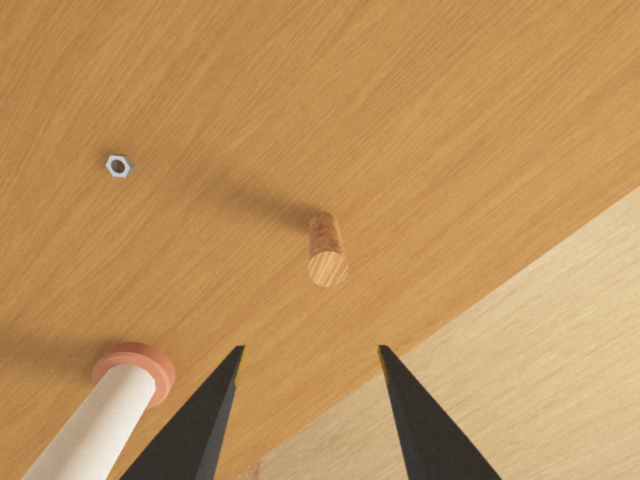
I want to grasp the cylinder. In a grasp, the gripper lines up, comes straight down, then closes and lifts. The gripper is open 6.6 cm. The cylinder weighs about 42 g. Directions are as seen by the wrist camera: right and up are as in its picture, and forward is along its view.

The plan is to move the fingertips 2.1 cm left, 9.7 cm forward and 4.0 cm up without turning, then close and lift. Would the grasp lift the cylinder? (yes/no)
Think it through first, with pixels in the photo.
Open fingertips: (249, 257) and (330, 257)
Their height above the table: 7.7 cm
Way in: a finger hits the cylinder at (332, 268).
Answer: no

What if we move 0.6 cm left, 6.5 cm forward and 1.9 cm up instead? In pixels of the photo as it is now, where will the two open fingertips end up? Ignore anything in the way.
(260, 289) and (352, 289)

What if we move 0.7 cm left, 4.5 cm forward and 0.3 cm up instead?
(251, 318) and (353, 318)

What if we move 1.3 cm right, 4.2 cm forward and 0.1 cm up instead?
(282, 323) and (386, 323)

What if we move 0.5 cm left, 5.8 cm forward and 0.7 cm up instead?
(258, 308) and (354, 308)

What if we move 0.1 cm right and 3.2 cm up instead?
(247, 284) and (378, 284)

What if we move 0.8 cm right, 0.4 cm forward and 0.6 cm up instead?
(263, 333) and (392, 333)

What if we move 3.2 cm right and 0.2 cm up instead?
(311, 344) and (442, 344)

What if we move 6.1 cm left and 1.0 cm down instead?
(123, 367) and (256, 366)
